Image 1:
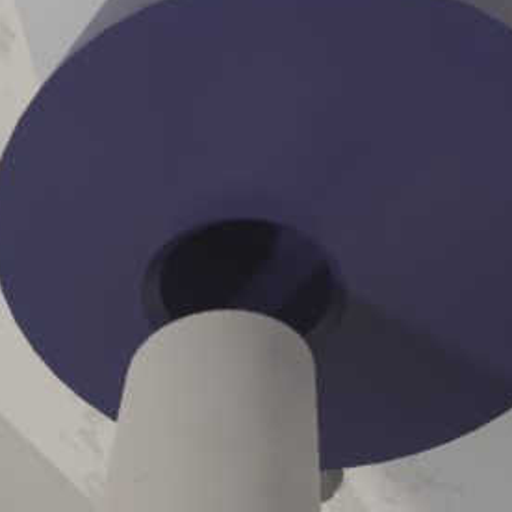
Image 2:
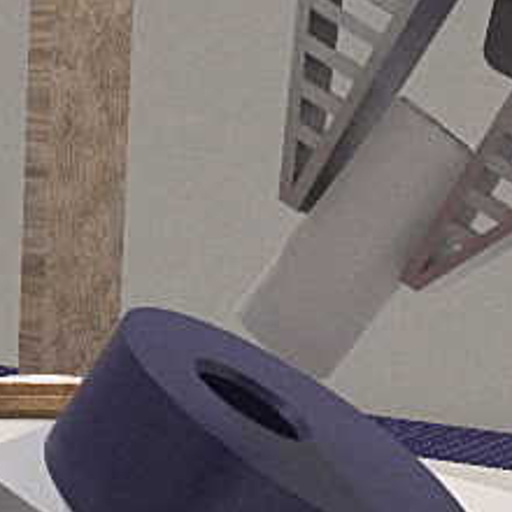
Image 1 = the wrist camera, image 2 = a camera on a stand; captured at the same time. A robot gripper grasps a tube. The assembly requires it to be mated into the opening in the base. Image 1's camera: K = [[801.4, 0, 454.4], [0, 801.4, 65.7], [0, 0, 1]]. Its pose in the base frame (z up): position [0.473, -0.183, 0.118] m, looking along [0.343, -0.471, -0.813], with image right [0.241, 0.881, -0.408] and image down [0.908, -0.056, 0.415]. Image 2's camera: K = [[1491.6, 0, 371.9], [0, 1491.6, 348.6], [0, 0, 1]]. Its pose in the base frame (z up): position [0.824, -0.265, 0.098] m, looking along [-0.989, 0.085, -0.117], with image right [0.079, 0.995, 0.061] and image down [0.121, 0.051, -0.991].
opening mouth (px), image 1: [246, 298]
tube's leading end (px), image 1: [223, 379]
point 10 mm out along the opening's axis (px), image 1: [236, 353]
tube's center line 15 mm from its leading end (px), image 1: [214, 488]
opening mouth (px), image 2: [253, 399]
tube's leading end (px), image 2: [282, 342]
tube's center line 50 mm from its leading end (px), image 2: [441, 138]
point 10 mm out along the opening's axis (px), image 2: [281, 358]
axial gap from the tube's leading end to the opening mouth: 12.8 mm
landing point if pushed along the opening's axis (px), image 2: [246, 396]
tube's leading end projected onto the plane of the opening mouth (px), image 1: [236, 306]

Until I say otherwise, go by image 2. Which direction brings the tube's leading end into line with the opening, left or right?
right

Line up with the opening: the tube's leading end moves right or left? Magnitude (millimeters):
right, 1.6 mm

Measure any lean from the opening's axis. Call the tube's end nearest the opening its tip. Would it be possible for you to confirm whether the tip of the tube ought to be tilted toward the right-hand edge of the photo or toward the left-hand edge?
It ought to be tilted toward the right-hand edge.

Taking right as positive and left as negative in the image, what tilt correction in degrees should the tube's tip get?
4°

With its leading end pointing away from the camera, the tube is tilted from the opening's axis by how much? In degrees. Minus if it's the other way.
1

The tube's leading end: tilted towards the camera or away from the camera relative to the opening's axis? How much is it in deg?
away, 1 degree

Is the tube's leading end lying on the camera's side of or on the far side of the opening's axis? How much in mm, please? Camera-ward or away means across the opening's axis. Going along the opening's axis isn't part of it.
camera's side, 1.0 mm

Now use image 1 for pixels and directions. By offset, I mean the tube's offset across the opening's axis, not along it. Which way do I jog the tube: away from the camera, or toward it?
toward
